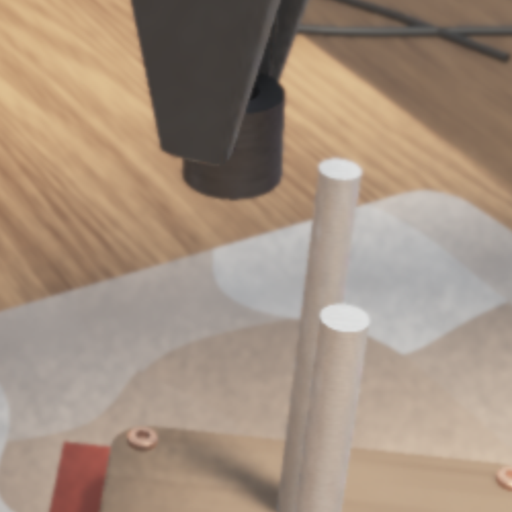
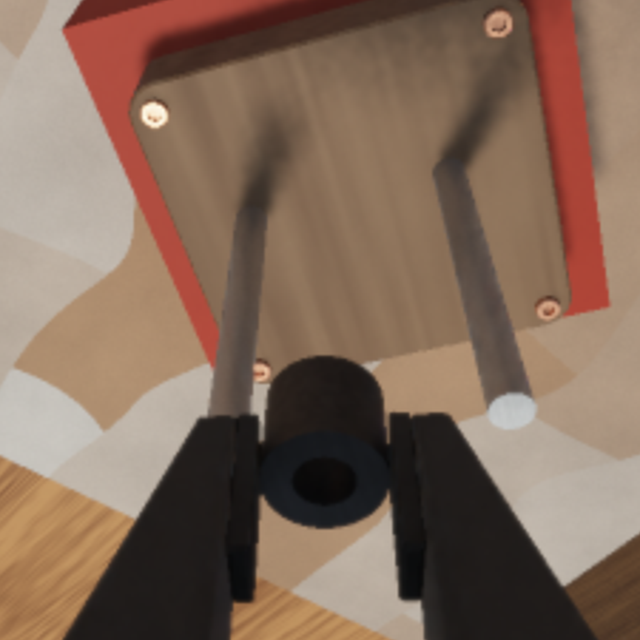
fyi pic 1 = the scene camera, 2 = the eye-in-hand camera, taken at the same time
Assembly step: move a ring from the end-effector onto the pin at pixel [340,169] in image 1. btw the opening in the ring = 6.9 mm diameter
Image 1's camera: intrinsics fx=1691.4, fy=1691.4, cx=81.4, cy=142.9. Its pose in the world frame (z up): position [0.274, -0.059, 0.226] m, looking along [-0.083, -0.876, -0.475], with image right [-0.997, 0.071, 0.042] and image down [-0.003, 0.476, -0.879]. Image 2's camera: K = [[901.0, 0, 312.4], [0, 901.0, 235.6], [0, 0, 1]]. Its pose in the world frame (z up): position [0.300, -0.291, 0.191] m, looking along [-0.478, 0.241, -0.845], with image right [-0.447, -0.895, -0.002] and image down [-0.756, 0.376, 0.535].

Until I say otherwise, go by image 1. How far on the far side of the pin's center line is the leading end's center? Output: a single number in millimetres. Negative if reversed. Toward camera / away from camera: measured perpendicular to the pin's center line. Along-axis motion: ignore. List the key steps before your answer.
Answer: Image 1: leading end at (231, 176), pin at (340, 169)
Image 2: leading end at (324, 401), pin at (512, 411)
Let g be the gap along the axis, d the offset away from image 1's camera, and s the offset to the right in image 1
s ≈ -15.2 mm
In image 1 it looks -2.9 mm out along the axis: 0.88 g + 0.48 d + 0.02 s = -2.9
In image 2 it looks -20.6 mm across the axis (right is positive): 1.0 d - 0.07 s = -20.6
Solving: g = 8.9 mm, d = -21.7 mm
Answer: -21.7
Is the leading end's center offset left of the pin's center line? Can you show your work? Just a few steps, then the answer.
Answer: Leading end at (231, 176), pin at (340, 169)
Gap along the axis ≈ 8.8 mm
Pushed straight on, it lands at (226, 231)
Its miss has a component of 105.9 px left
Scale that way ≈ 6.95 px/mm
Offset = 105.9 / 6.95 = 15.2 mm
Answer: yes
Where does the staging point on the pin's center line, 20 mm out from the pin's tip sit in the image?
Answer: (356, 48)
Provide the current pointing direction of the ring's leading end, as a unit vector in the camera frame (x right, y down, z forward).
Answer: [0.02, 0.88, 0.47]
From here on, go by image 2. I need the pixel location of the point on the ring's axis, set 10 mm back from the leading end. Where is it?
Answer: (324, 461)
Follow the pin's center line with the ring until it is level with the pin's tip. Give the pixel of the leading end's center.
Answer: (324, 353)
